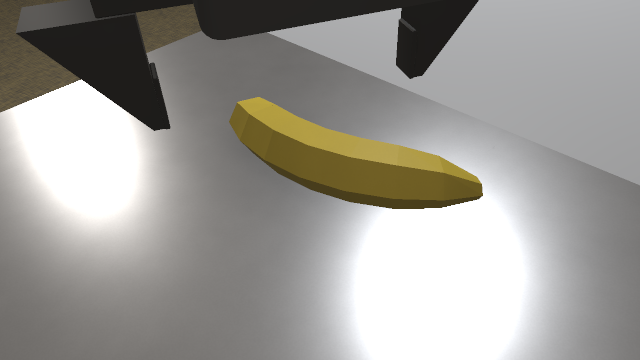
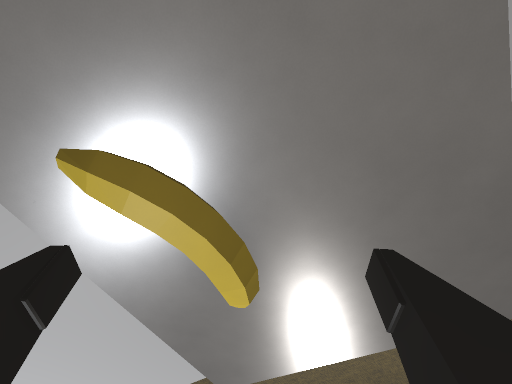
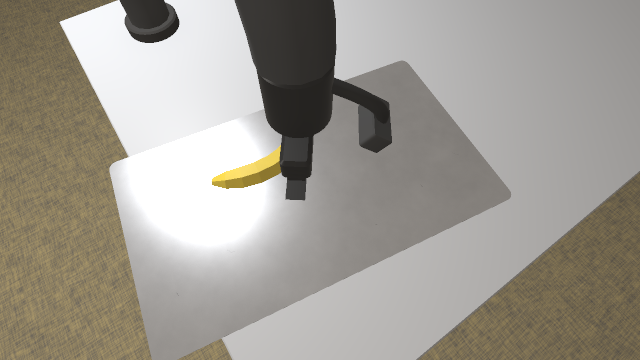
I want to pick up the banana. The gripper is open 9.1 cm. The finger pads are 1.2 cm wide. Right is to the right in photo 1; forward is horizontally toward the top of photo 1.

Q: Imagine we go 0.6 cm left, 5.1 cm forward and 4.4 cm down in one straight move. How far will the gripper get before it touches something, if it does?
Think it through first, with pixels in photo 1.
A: Path of the gripper's tip: [291, 94] to [289, 118]
Height above the table: 8.5 cm to 4.1 cm
Nothing is in the way.
Answer: All the way
